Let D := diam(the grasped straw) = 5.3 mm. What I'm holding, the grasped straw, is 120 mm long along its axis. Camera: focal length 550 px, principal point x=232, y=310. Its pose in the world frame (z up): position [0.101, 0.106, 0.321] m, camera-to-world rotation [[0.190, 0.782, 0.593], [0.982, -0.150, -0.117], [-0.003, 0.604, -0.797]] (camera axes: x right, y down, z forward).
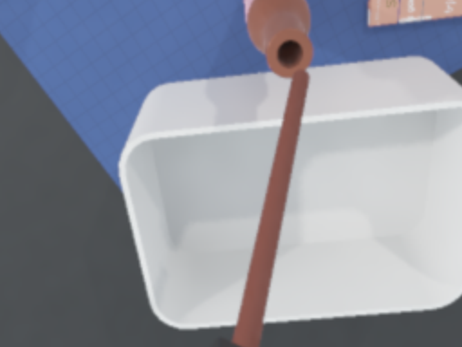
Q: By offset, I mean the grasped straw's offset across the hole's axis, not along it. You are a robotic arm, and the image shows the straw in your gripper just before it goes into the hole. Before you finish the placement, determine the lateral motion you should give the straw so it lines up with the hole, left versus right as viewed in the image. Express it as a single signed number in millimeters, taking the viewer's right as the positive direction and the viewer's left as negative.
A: -1.3 mm
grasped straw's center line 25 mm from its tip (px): x=290, y=129
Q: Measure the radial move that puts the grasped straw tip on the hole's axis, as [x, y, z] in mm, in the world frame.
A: [-1.1, -1.1, 0.0]
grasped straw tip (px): x=301, y=77
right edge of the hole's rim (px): x=303, y=54
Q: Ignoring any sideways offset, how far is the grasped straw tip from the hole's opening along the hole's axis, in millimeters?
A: Can't tell exactly when looking along the axis: about 12 to 33 mm. A look from the side would settle it.
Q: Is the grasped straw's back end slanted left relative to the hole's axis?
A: yes
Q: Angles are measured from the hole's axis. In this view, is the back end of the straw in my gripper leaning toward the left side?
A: Yes
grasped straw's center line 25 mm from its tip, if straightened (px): x=310, y=103
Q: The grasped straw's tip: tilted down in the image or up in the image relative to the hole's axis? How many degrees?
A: 16° up
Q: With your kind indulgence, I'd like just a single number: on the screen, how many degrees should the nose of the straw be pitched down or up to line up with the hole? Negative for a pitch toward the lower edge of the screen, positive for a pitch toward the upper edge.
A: -16°
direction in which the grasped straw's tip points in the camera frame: [0.19, -0.79, 0.58]
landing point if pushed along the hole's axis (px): x=293, y=57
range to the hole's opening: 20.1 cm
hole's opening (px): x=289, y=54
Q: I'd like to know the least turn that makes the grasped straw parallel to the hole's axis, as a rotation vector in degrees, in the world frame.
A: [-14, -14, 0]
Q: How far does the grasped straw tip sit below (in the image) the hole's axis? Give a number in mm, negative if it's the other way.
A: 0.9
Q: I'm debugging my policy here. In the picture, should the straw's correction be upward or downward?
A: Upward
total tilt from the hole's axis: 19°
